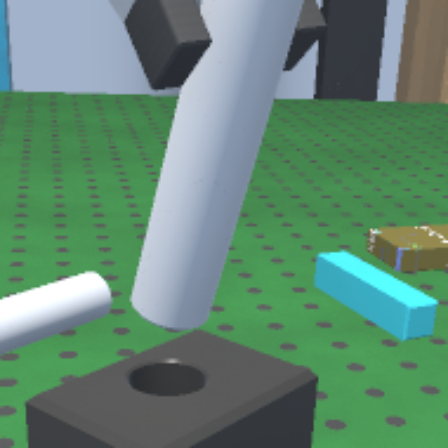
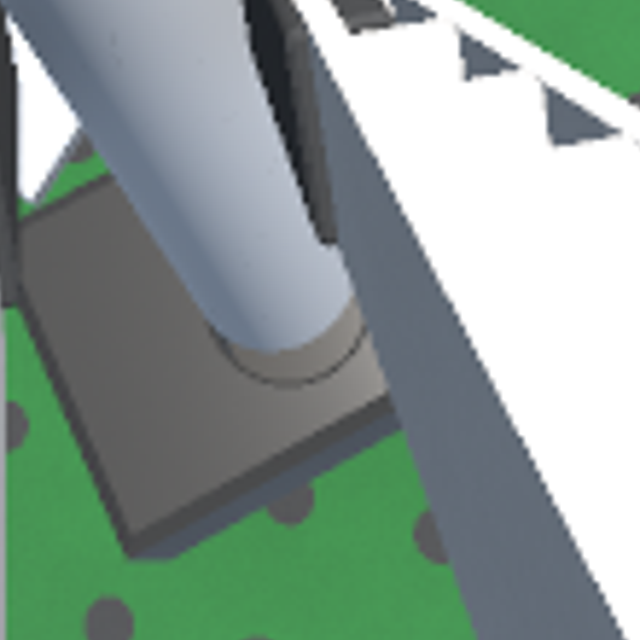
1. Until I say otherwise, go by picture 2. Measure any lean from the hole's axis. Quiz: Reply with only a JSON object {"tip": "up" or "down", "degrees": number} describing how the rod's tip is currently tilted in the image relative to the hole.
{"tip": "down", "degrees": 13}

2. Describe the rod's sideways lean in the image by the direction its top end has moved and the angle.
Left, 8°

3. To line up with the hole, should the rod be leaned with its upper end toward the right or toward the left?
Its upper end should be leaned toward the right.

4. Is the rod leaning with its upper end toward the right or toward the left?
Its upper end is leaning toward the left.
